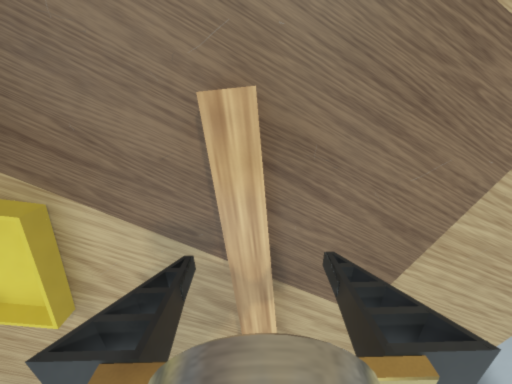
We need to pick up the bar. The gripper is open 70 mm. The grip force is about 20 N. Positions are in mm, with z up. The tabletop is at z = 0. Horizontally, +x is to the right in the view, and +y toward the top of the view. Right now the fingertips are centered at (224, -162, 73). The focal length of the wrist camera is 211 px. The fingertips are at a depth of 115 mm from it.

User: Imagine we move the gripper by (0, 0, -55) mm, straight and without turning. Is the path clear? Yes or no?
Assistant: Yes

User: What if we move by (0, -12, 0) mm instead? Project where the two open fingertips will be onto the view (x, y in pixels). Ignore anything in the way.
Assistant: (197, 278) and (320, 274)

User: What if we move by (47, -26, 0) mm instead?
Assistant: (278, 296) and (395, 292)

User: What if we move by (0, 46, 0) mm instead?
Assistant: (183, 183) and (336, 179)

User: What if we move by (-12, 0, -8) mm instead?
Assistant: (178, 252) and (298, 248)

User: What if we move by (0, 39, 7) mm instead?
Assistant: (180, 203) and (338, 199)

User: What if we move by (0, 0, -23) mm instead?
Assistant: (204, 236) and (312, 233)

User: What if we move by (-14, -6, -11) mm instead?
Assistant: (178, 256) and (293, 253)
